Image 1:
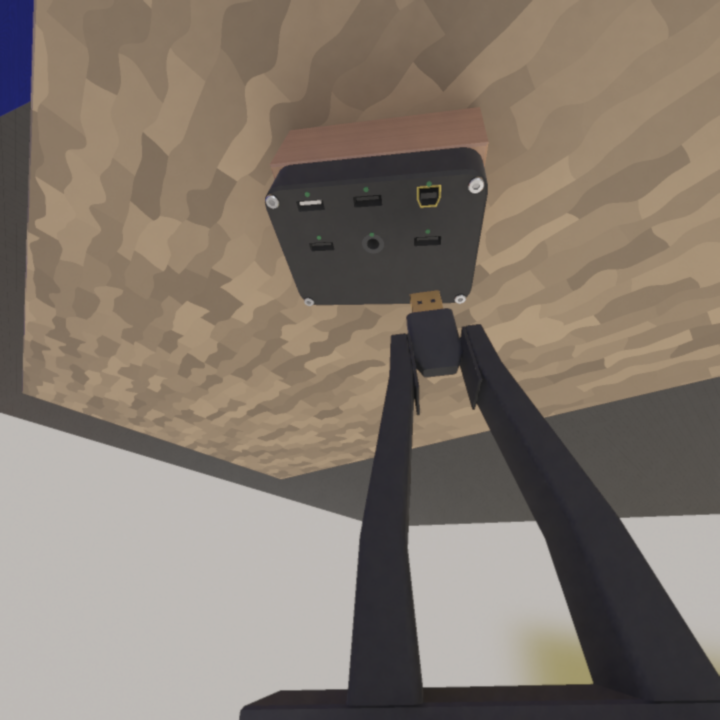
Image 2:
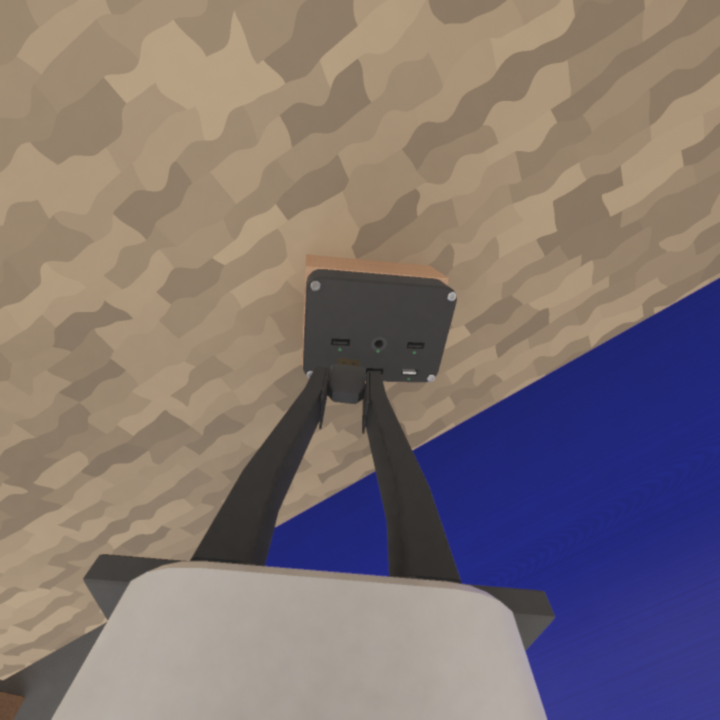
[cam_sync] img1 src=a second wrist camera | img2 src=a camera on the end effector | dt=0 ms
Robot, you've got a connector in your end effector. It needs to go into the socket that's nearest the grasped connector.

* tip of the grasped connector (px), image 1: [424, 295]
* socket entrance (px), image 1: [427, 241]
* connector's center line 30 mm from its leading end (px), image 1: [436, 354]
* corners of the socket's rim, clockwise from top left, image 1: [414, 237], [441, 235], [440, 245], [414, 246]
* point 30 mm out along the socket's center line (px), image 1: [427, 284]
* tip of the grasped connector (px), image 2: [348, 362]
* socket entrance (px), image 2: [340, 342]
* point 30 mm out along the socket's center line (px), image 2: [345, 364]
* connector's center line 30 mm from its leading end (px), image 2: [346, 389]
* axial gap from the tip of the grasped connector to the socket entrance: 33.3 mm
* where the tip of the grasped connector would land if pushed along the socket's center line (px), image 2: [343, 338]
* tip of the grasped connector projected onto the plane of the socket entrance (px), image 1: [424, 246]

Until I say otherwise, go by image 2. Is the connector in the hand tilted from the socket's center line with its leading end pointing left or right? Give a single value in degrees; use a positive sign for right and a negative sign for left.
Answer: 8

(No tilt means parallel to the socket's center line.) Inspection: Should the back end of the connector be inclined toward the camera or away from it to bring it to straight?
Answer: The back end should be inclined 5° away from the camera.

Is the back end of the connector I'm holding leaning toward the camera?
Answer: Yes.

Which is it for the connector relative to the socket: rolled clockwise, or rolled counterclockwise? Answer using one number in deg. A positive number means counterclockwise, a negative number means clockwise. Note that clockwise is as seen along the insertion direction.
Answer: 0

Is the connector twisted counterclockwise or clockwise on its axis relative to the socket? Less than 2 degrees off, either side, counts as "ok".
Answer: ok

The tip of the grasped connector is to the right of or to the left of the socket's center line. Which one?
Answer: right

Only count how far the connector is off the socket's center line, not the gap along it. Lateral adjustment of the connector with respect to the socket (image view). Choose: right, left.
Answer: Left

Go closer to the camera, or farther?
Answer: Farther.

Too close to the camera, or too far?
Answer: Too close.

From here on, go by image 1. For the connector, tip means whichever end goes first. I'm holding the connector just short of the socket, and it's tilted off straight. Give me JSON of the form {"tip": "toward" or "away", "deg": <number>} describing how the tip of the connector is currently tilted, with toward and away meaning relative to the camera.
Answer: {"tip": "toward", "deg": 3}

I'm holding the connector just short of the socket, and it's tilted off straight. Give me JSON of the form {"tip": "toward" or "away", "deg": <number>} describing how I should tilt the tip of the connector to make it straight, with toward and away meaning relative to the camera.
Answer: {"tip": "away", "deg": 3}
